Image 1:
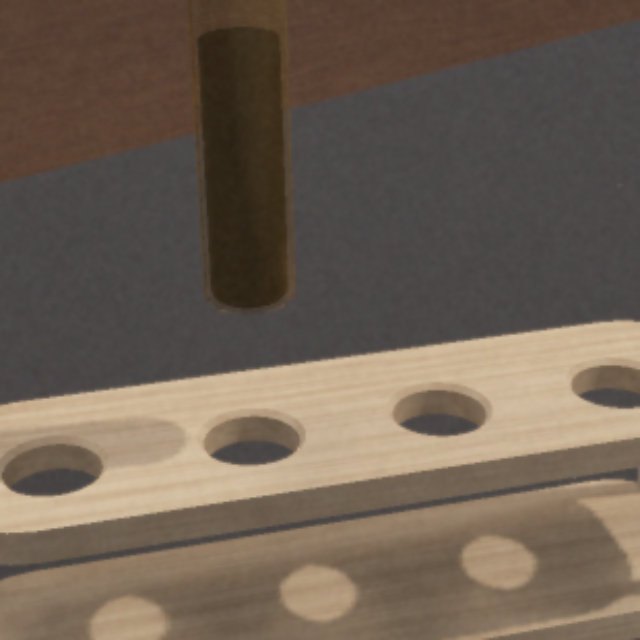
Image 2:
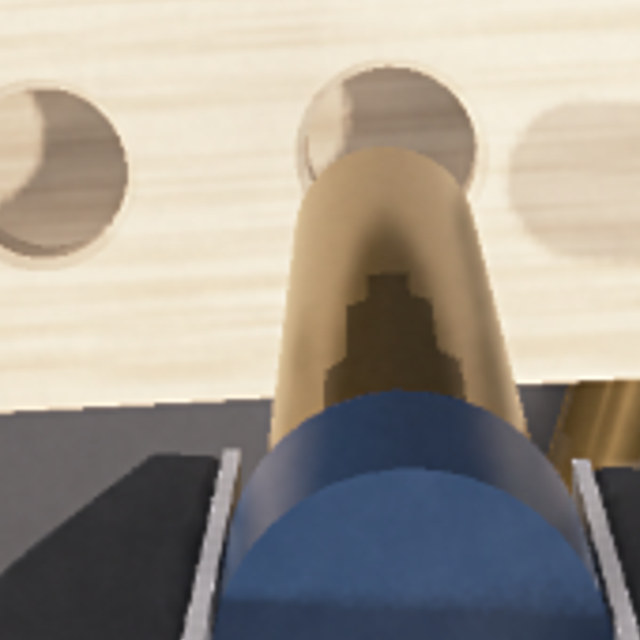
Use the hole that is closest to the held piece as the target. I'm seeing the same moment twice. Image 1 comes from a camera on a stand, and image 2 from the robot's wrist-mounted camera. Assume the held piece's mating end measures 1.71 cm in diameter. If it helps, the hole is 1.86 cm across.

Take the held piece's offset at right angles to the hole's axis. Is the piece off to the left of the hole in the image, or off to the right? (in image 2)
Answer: It's off to the left.
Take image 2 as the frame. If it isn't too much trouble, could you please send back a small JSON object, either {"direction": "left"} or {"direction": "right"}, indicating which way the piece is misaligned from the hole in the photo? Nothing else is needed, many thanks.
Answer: {"direction": "left"}
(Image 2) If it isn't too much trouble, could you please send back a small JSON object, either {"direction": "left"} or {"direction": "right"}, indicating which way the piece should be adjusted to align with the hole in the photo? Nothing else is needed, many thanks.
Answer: {"direction": "right"}
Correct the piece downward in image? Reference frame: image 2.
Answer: No
